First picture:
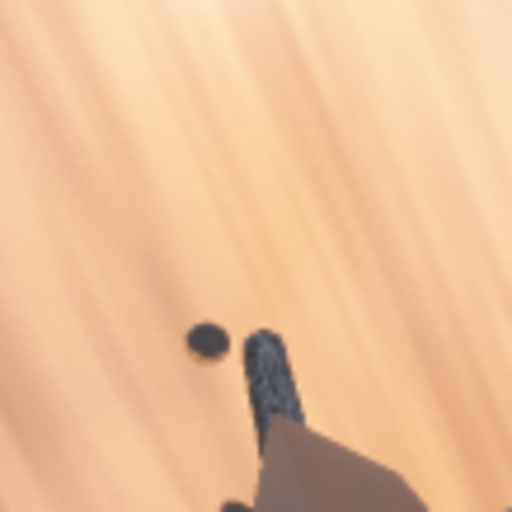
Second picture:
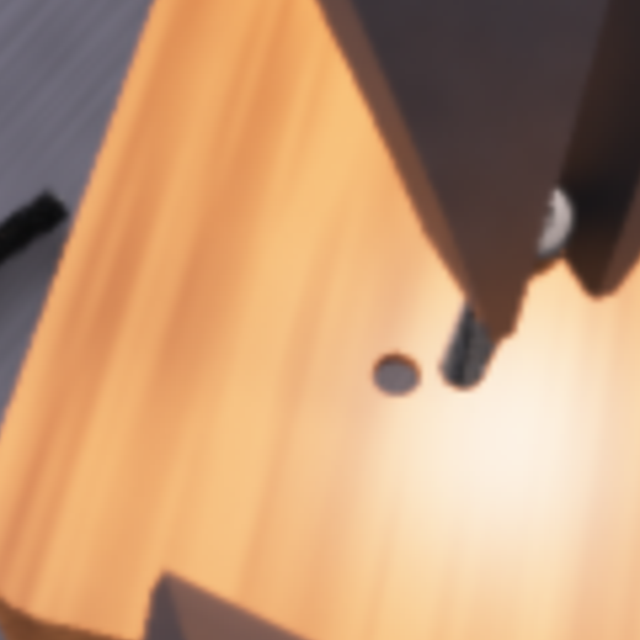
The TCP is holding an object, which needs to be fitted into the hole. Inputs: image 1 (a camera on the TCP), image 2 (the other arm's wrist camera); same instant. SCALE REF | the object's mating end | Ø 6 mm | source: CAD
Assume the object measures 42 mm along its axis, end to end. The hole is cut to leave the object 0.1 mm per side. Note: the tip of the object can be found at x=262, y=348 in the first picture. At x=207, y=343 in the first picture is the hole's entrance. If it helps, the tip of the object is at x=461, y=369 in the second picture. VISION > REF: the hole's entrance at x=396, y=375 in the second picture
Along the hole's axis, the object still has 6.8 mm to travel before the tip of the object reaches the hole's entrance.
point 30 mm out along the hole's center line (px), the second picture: x=412, y=253

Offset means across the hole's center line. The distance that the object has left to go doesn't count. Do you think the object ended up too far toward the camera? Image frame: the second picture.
Yes

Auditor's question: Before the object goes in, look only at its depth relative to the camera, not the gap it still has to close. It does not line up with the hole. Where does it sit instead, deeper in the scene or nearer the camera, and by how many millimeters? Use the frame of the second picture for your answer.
Nearer the camera, 1.2 mm

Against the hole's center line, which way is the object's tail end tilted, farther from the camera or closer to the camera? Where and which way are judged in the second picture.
closer

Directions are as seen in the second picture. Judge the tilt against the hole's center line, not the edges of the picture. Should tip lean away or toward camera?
toward
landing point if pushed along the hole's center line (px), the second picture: x=456, y=393
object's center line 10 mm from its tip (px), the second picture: x=475, y=338
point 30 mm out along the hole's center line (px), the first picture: x=196, y=454
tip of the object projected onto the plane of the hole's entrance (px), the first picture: x=262, y=327
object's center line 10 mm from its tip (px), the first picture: x=271, y=385

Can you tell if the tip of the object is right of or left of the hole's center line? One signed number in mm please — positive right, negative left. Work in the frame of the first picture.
7.3

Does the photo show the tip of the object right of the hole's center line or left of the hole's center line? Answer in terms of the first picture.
right
